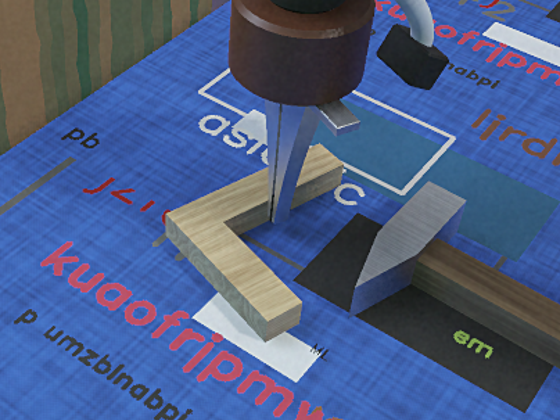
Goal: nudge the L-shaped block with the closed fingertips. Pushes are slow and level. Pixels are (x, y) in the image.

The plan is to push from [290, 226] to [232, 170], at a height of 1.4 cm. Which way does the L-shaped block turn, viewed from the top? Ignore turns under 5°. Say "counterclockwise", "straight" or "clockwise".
counterclockwise
